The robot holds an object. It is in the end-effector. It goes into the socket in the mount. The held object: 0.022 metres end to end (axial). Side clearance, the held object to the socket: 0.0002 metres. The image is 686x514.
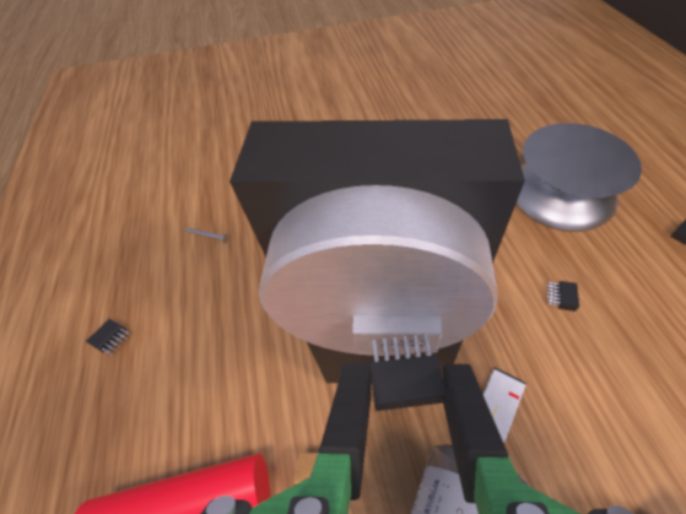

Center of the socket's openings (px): (396, 343)
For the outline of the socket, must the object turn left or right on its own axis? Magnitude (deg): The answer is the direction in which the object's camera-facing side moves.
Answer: 0 degrees
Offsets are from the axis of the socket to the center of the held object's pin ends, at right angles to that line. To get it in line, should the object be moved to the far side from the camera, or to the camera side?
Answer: To the far side from the camera, 6.7 mm.
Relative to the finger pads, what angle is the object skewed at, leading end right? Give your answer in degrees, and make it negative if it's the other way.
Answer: -8
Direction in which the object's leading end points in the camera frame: [-0.11, -0.82, 0.56]
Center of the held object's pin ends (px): (400, 339)
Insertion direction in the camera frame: [0.02, -0.83, 0.55]
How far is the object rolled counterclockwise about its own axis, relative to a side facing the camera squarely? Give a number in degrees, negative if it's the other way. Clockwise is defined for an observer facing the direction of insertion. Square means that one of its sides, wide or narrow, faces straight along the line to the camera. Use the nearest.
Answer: -4
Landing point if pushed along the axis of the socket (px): (400, 335)
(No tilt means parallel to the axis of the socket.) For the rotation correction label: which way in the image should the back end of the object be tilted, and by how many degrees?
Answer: Left, 8°
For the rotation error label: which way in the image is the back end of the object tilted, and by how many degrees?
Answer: Right, 8°
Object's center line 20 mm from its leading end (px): (408, 398)
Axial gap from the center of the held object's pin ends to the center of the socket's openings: 1.4 mm
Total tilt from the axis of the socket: 8 degrees
